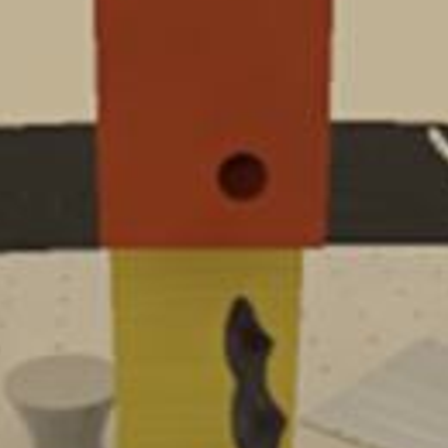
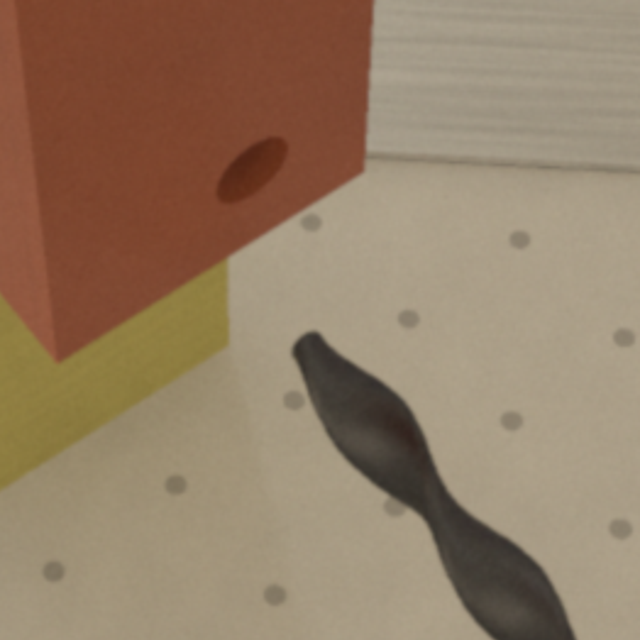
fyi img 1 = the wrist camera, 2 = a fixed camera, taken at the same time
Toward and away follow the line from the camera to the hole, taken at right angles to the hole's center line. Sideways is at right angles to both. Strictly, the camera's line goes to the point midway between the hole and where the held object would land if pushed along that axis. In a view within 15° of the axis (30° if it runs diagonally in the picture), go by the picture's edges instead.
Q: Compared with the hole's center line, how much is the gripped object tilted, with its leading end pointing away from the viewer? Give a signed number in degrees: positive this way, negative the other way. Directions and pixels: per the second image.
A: -6
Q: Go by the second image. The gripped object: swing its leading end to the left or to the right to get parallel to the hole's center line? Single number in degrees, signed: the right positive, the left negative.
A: -3
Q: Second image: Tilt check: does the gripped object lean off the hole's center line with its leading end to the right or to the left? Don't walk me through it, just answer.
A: Right
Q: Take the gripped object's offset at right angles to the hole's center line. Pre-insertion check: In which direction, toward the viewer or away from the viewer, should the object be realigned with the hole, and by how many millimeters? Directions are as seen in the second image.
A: Toward the viewer, 25.0 mm
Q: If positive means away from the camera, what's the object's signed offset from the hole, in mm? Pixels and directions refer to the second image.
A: +25.0 mm
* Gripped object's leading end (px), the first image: (245, 316)
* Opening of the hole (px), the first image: (242, 177)
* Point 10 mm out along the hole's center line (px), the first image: (246, 190)
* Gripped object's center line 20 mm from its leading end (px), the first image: (252, 368)
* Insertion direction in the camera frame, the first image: [0.01, -0.50, 0.86]
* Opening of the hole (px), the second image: (252, 170)
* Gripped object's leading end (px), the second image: (307, 346)
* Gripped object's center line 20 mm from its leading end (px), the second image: (407, 470)
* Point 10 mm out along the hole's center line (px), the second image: (304, 227)
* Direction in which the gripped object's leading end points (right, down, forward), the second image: [-0.55, -0.71, 0.44]
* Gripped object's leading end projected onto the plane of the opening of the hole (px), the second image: (254, 287)
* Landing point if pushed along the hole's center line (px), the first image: (241, 296)
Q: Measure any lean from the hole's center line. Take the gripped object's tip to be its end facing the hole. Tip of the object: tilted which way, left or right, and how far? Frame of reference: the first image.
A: 2° to the right
